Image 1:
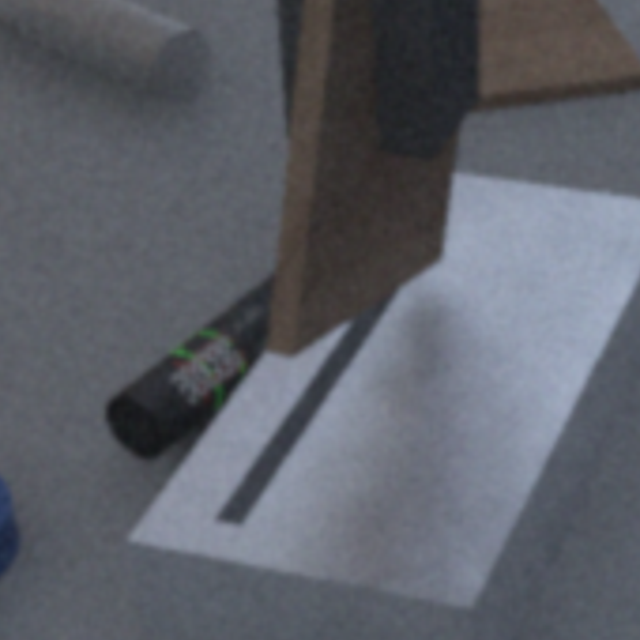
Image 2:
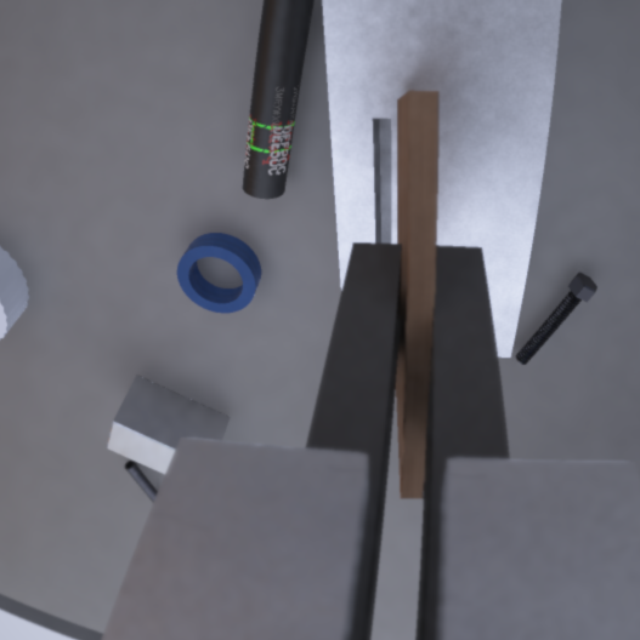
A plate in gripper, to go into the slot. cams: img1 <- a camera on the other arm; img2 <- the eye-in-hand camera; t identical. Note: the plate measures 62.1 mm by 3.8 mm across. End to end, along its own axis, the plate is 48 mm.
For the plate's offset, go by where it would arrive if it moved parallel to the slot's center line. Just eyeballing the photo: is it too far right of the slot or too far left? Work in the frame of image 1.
It's too far right.
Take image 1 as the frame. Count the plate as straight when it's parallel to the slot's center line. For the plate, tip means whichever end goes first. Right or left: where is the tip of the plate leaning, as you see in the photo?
left
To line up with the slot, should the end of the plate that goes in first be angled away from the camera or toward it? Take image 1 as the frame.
away
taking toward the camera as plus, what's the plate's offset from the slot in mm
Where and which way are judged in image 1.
-4.1 mm
